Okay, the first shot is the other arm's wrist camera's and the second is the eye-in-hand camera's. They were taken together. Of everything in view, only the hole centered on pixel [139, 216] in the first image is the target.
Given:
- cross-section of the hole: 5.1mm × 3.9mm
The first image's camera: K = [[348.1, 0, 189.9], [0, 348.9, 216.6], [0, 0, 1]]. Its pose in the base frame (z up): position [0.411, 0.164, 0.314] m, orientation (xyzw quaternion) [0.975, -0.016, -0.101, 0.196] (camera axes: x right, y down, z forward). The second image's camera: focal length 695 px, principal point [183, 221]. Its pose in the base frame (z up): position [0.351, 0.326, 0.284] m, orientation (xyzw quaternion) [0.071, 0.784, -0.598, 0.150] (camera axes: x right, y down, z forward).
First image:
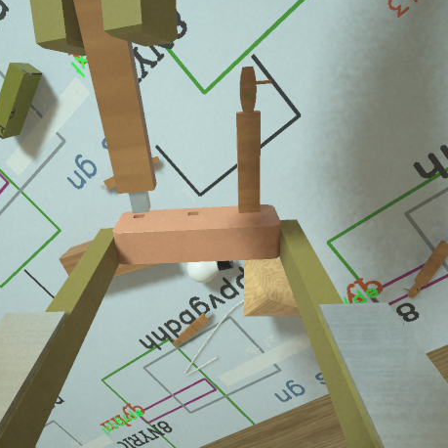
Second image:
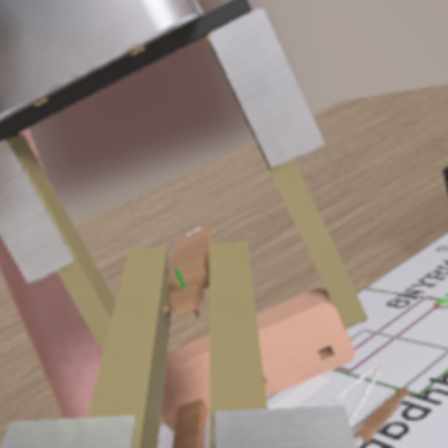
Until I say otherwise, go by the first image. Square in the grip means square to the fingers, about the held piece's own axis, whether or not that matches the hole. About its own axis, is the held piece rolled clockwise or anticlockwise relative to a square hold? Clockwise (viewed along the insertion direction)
anticlockwise

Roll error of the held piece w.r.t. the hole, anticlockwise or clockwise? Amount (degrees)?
Can't tell exactly from this view: probably between 20° clockwise and 9° anticlockwise. A closer look or another angle would help.

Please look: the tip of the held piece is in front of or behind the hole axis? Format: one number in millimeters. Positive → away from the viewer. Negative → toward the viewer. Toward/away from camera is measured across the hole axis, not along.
-66.1

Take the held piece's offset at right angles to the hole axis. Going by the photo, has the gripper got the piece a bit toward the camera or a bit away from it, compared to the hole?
A bit toward the camera, 66.1 mm.

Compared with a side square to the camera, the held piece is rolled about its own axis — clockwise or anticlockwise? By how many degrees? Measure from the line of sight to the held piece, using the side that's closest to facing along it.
Hard to tell from this view: probably between 23° clockwise and 6° anticlockwise. I'd look again from closer, or from another side.

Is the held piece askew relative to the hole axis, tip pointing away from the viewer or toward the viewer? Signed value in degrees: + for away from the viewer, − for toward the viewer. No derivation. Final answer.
1

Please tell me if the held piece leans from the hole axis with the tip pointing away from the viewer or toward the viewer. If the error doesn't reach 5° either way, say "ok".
ok

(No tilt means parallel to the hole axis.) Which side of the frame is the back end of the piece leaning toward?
Left

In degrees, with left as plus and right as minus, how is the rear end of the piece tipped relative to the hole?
+3°

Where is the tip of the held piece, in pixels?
[142, 210]

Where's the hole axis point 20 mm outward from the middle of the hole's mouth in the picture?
[133, 175]

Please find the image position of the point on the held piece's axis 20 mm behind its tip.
[127, 136]

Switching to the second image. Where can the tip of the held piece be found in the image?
[196, 235]

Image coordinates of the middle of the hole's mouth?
[326, 352]

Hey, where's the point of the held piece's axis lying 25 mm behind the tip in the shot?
[193, 256]

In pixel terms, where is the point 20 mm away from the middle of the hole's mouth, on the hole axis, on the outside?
[333, 379]

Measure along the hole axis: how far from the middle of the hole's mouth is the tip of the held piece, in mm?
29.0 mm

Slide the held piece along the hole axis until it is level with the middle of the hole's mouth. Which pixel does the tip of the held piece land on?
[201, 212]

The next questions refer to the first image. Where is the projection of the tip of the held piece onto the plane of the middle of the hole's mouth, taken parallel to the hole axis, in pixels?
[154, 298]

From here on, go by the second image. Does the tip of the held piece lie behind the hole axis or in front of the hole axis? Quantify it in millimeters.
54.9 mm in front

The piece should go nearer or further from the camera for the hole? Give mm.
Further, 54.9 mm.
